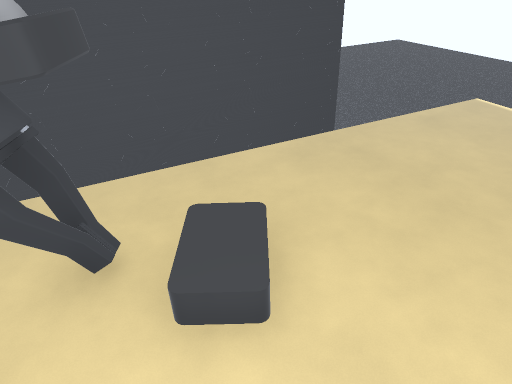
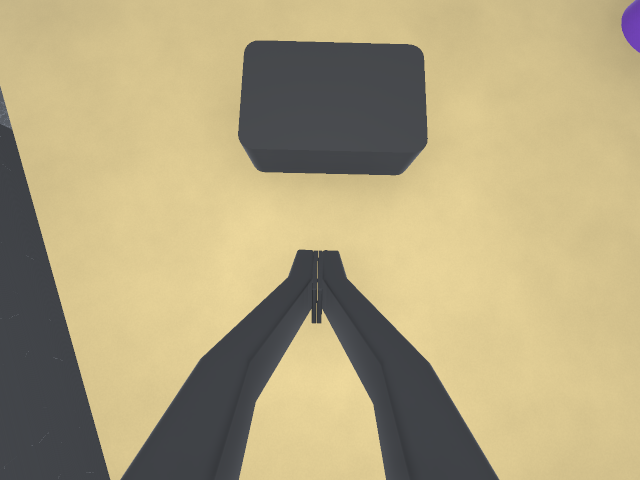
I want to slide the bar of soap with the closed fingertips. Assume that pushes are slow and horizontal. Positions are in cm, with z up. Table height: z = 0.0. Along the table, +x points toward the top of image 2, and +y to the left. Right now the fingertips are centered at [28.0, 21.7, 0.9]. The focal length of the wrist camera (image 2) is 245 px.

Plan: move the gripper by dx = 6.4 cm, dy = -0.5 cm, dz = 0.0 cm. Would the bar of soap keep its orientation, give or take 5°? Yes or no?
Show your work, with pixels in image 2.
The push goes from [317, 265] to [328, 143].
In image 2, it goes mostly up.
The center of mass is at [332, 112]. Projected to the push's height, it's at [331, 117].
The push's line passes through the center of mass.
Pushing up, through the center of mass, slides it with almost no turn.
Answer: Yes
